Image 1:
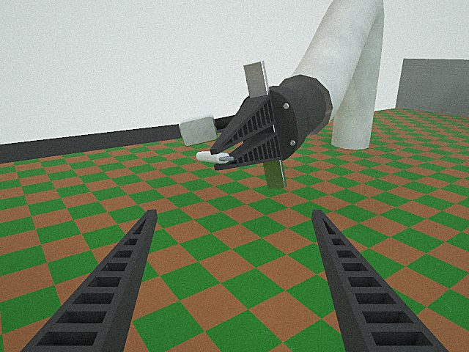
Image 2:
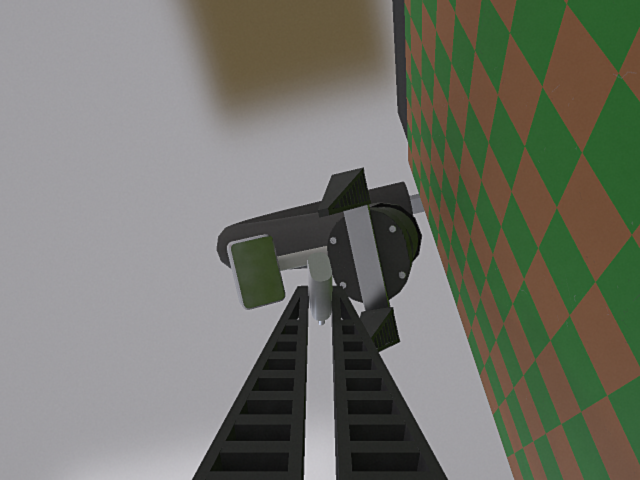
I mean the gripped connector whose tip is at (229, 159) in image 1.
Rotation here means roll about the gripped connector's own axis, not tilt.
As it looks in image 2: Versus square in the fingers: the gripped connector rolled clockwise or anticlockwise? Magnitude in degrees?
anticlockwise, 11°

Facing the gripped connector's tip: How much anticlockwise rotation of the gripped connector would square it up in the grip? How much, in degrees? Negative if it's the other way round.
11

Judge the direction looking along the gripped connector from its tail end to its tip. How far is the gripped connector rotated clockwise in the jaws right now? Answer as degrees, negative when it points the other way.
-11
